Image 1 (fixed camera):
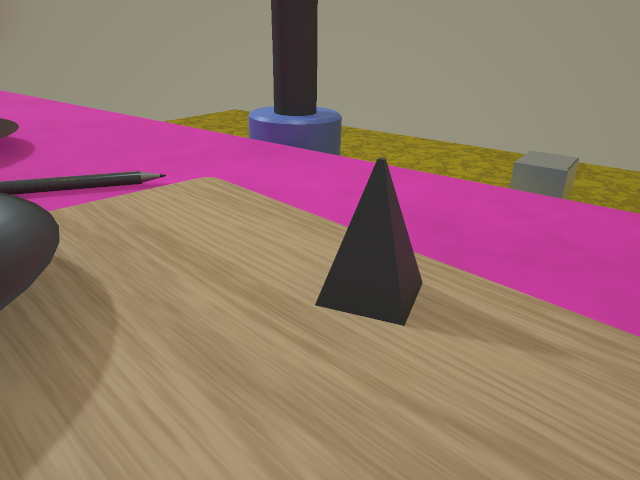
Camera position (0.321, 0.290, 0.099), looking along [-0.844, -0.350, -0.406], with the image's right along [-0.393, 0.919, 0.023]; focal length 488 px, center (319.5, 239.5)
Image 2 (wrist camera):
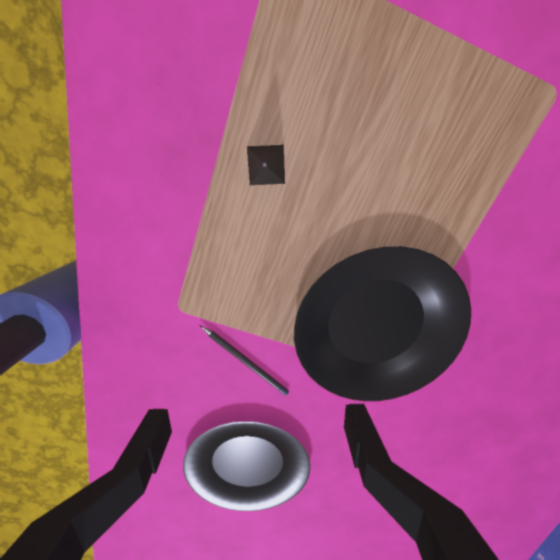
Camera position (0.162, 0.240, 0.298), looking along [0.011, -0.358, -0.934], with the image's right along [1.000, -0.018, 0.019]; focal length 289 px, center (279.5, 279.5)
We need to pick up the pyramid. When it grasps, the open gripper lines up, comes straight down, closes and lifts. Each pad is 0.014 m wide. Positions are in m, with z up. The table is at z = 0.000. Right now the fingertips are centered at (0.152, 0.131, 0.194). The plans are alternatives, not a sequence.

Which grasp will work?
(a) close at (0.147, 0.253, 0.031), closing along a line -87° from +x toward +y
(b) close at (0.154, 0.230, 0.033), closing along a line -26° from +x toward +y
(a)

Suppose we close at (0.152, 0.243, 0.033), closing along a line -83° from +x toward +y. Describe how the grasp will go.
It's held firmly, and lifts cleanly.

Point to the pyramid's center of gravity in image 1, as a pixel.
(373, 260)
